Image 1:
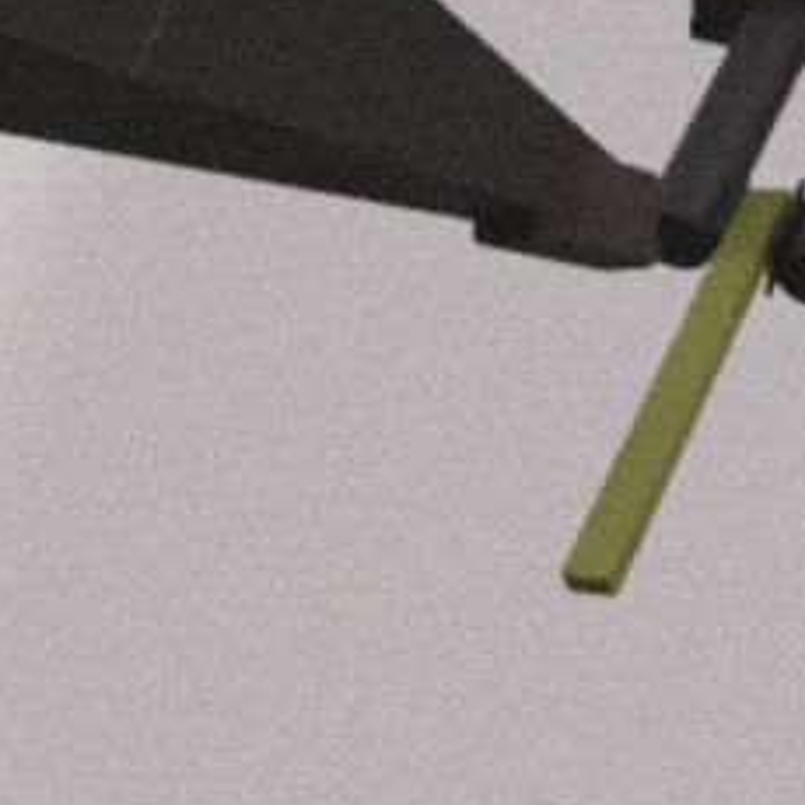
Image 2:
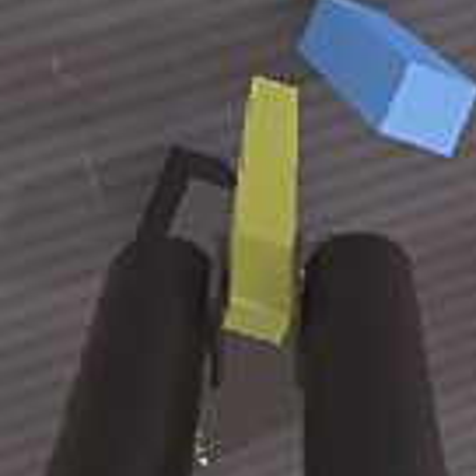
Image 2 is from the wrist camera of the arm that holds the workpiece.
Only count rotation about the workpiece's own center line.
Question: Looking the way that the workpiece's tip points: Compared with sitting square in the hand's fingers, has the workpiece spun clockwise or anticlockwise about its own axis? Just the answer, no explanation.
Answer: clockwise

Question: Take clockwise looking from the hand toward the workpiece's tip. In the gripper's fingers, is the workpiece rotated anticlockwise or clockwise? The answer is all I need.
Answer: clockwise
